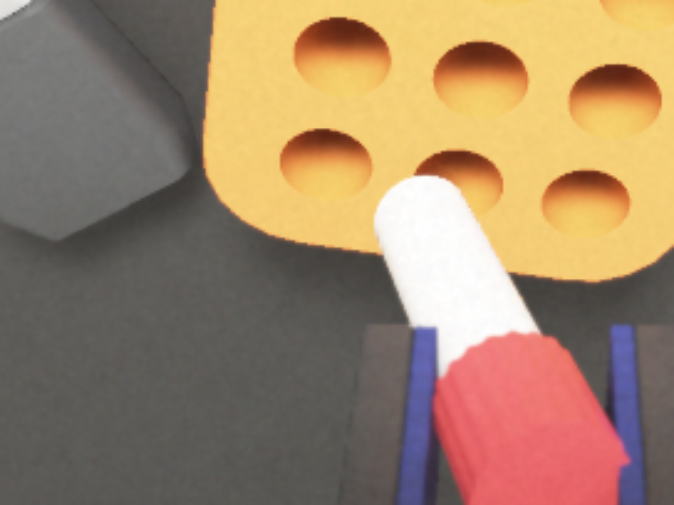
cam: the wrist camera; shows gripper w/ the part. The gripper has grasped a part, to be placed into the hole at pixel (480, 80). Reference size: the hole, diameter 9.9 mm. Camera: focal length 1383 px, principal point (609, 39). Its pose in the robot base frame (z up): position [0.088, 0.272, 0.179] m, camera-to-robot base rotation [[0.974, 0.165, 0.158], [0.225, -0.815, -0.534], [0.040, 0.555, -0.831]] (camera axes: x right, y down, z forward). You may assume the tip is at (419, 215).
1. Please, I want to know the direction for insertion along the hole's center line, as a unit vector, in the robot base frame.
[0.00, 0.00, -1.00]
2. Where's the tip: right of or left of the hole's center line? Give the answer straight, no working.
Left
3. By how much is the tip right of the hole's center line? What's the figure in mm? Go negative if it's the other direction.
-5
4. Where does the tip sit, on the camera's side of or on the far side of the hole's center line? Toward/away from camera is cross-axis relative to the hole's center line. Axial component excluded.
Far side
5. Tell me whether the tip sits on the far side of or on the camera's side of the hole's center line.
Far side
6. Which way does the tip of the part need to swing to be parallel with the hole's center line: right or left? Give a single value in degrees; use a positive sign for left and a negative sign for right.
-15.0
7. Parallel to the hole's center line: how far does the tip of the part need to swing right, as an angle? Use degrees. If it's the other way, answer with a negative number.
15.0
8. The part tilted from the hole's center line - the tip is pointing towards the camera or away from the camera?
Away
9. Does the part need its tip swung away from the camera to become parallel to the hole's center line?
No
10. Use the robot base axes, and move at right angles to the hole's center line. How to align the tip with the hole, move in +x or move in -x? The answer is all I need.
+x
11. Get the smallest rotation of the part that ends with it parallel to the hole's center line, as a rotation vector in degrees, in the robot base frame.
[17, -14, 0]
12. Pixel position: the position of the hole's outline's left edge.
(432, 76)
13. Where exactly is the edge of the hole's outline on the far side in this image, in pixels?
(477, 118)
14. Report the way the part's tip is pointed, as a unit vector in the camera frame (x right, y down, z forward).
[-0.33, -0.32, 0.89]
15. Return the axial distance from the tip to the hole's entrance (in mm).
18
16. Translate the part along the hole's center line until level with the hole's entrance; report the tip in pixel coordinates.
(432, 100)
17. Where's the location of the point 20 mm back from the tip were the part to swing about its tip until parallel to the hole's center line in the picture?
(401, 377)
